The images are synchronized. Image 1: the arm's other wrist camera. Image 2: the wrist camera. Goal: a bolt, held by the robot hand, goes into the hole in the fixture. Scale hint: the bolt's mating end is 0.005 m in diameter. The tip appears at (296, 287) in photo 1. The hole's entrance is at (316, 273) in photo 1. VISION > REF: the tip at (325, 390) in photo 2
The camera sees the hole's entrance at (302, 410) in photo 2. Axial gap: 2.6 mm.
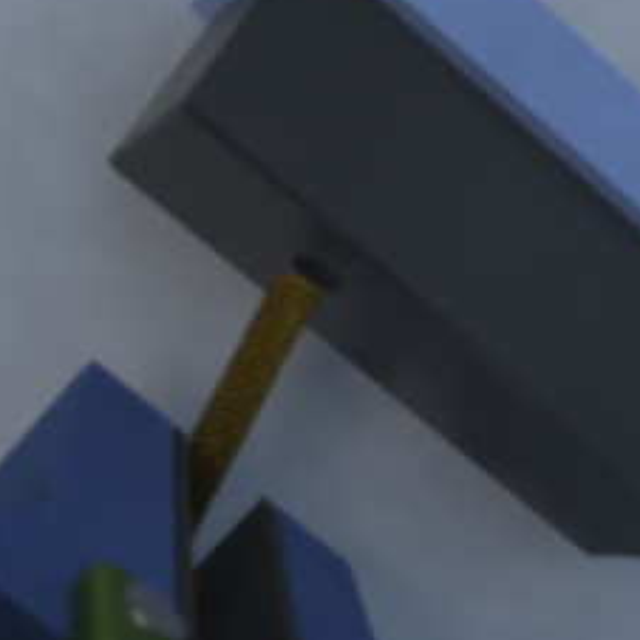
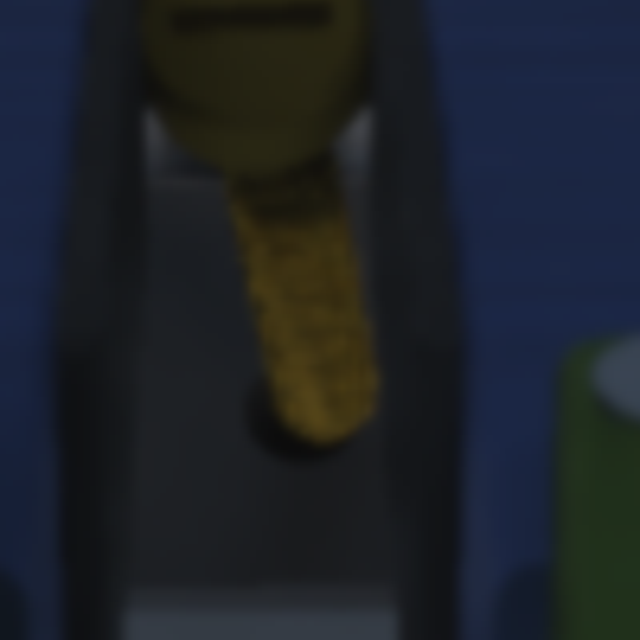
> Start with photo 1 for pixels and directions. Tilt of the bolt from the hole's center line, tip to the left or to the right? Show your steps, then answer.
Tip at (296, 287)
20 mm back along its center line: (203, 464)
If it were straight, that would be at (184, 454)
The difference has a component of 21.6 px to the right
At about 10.9 px/mm, that's 21.6 / 10.9 = 2.0 mm
Its rear end leans asin(2.0 / 20) = 6° that way, so its tip points to the left
Answer: left
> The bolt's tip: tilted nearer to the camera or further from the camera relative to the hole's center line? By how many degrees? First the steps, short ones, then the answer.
Tip at (296, 287)
20 mm back along its center line: (203, 464)
If it were straight, that would be at (184, 454)
The difference has a component of 1.1 px nearer to the camera
At about 2.67 px/mm, that's 1.1 / 2.67 = 0.4 mm
Its rear end leans asin(0.4 / 20) = 1° that way, so its tip points further from the camera
Answer: further, 1 deg
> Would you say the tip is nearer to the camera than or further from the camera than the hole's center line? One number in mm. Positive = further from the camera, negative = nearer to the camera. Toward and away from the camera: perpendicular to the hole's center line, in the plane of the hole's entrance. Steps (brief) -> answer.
Photo 1: tip at (296, 287), hole at (316, 273)
Photo 2: tip at (325, 390), hole at (302, 410)
Let g be the gap along the axis, d the offset away from photo 1's camera, and s the offset to the right in photo 1
s ≈ -0.9 mm
In photo 1 it looks 2.2 mm out along the axis: 0.92 g + 0.39 d = 2.2
In photo 2 it looks 0.9 mm out along the axis: 0.46 g + 0.85 d - 0.24 s = 0.9
Solving: g = 2.7 mm, d = -0.6 mm
Answer: -0.6
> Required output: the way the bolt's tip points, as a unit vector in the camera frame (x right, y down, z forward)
[0.46, -0.82, 0.33]
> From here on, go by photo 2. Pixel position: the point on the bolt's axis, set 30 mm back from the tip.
(257, 56)
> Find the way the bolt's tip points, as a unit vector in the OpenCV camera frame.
[0.12, 0.63, 0.77]
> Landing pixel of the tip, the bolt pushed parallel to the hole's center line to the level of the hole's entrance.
(324, 417)
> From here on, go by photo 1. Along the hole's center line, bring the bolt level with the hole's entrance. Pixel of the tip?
(310, 266)
